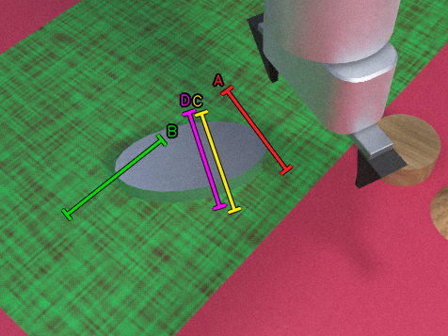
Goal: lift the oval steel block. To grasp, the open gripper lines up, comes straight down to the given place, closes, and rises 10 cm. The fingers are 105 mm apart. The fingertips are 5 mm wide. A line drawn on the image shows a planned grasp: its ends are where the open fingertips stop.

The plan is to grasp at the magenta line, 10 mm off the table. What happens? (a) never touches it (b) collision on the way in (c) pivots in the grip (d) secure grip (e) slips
d
